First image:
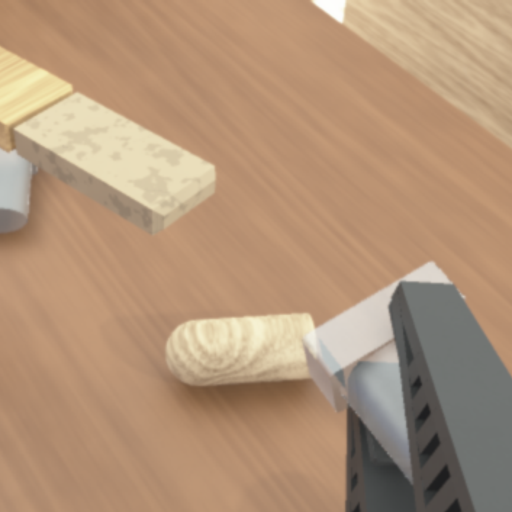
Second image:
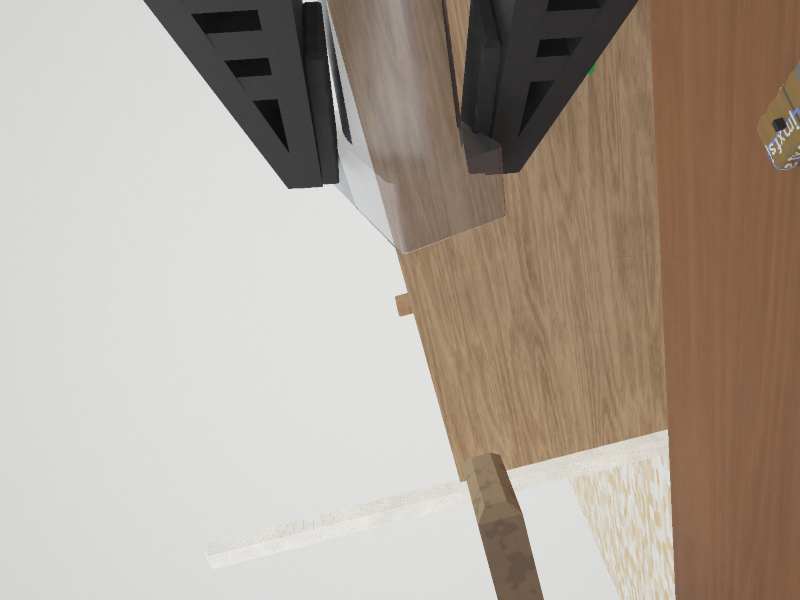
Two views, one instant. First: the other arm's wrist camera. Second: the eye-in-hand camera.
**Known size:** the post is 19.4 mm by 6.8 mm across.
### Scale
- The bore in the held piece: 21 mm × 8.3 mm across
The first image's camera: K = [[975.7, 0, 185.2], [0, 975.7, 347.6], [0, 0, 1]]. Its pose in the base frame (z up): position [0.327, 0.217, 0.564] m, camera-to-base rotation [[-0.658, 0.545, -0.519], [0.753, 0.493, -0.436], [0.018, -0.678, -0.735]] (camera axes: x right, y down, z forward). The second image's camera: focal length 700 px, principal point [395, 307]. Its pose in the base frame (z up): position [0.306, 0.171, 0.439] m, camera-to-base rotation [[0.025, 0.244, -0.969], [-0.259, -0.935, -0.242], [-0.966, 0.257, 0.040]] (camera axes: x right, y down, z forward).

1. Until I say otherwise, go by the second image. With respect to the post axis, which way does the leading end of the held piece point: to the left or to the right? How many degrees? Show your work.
Leading end at [409, 196]
20 mm back along its center line: [386, 49]
If it were straight, that would be at [370, 48]
The difference has a component of 14.5 px to the right
At about 7.91 px/mm, that's 14.5 / 7.91 = 1.8 mm
Its rear end leans asin(1.8 / 20) = 5° that way, so its leading end points to the left
=> 5° left
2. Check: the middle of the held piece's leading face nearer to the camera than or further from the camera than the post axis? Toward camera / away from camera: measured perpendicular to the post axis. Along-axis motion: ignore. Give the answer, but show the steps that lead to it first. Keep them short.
The second image: leading end at [409, 196], post at [487, 477]
The first image: leading end at [369, 319], post at [190, 203]
Let g be the gap along the axis, d the offset away from the second image's camera, and s the offset to the right in the second image
s ≈ -0.7 mm
In the second image it looks 39.1 mm out along the axis: 0.87 g + 0.49 d = 39.1
In the first image it looks 2.1 mm across the axis (down is positive): -0.71 d + 0.71 s = 2.1
Solving: g = 47.0 mm, d = -3.7 mm
=> nearer
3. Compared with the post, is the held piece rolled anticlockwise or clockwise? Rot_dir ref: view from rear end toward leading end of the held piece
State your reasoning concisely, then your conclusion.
Across its leading end, its midline runs from [360, 213] to [457, 179]
Matched to the post, that would run from [356, 206] to [462, 186]
So it's rolled about 18° anticlockwise
=> anticlockwise
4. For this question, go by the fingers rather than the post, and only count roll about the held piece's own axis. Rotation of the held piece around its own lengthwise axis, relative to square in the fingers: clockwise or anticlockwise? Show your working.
Across its leading end, its midline runs from [360, 213] to [457, 179]
Square in the fingers, that would run from [356, 205] to [463, 187]
So it's rolled about 20° anticlockwise
=> anticlockwise
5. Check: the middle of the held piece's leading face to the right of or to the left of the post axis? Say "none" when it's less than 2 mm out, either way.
none
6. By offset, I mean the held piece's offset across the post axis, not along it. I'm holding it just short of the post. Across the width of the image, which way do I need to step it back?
To the right.
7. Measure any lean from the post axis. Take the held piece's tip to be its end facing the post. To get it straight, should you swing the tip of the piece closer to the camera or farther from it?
closer
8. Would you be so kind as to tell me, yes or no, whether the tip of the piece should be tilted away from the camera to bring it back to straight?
No
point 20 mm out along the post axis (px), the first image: [266, 247]
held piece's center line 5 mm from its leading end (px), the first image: [384, 338]
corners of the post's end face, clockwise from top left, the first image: [164, 215], [215, 179], [214, 192], [164, 228]
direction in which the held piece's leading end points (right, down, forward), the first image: [-0.46, -0.71, 0.53]
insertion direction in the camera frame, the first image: [-0.75, -0.49, 0.44]
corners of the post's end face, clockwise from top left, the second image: [470, 457], [489, 452], [506, 500], [484, 506]
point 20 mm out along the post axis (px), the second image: [457, 362]
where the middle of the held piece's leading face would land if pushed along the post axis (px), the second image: [486, 490]
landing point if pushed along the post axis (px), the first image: [178, 209]
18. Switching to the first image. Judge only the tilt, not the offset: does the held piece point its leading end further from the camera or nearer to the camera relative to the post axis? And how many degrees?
11° further
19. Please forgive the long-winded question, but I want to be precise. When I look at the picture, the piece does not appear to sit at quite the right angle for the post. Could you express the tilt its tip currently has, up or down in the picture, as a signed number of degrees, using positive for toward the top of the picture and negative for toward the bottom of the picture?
+19°
